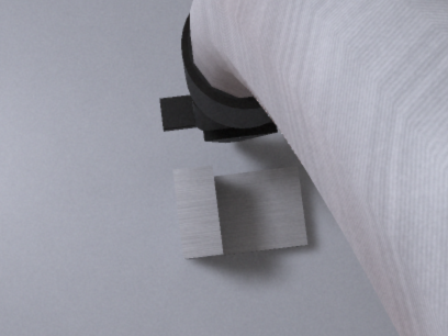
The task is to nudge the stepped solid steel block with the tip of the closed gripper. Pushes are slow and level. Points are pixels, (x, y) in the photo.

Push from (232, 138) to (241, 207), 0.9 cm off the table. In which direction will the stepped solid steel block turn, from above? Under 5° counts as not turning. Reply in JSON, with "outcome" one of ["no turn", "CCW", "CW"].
{"outcome": "CW"}
